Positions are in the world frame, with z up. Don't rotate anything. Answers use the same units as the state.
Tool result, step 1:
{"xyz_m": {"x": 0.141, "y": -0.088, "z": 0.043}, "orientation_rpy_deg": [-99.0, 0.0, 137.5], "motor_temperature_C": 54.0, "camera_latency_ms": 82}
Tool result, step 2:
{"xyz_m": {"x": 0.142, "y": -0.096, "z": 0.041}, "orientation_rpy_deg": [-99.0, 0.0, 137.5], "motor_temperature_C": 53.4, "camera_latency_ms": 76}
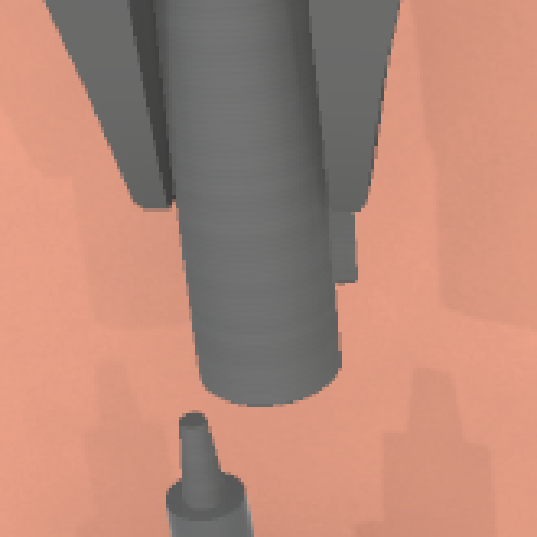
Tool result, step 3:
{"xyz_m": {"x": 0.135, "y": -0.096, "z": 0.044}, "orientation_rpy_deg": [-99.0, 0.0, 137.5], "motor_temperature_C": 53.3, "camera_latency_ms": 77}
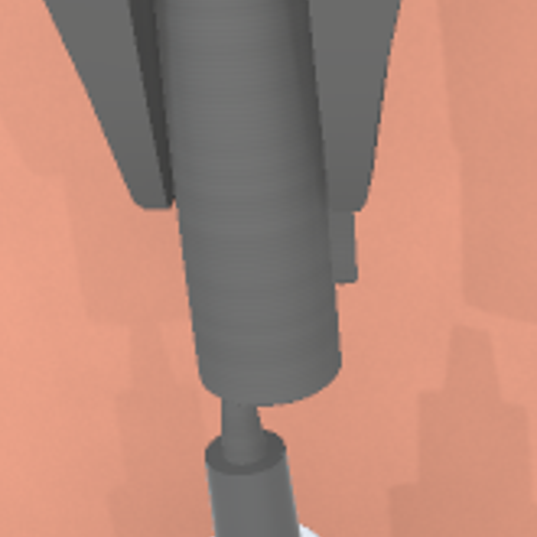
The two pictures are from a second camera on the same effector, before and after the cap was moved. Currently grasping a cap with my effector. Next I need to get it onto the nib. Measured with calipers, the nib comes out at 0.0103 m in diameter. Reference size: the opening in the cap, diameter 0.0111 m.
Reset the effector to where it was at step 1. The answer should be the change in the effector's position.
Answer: {"x": 0.006, "y": 0.008, "z": -0.001}
